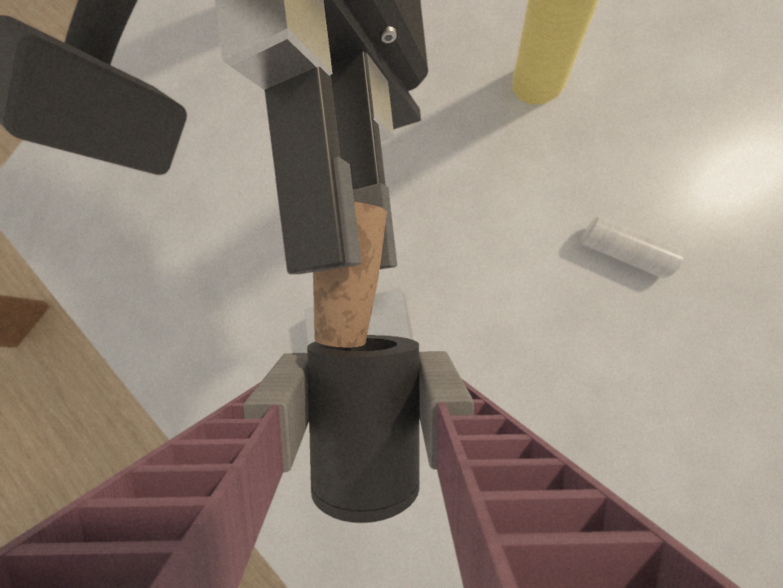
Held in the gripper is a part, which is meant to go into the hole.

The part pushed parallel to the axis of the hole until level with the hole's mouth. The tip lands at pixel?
[340, 344]
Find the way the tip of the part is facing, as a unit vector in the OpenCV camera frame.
[-0.10, 0.99, 0.11]
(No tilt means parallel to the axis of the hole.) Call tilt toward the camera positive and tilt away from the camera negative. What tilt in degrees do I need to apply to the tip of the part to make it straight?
+3°
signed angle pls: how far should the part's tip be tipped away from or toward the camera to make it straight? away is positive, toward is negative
-3°
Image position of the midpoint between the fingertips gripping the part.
[348, 270]
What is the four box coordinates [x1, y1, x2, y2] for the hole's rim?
[329, 338, 397, 351]
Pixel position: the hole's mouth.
[363, 344]
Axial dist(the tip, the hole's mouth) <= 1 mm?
yes
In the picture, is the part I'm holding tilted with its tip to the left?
Yes
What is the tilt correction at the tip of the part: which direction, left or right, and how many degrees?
Right, 6°
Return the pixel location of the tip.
[340, 340]
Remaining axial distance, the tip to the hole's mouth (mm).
1.0 mm
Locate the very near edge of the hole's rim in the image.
[365, 351]
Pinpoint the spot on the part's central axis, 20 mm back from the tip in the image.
[346, 271]
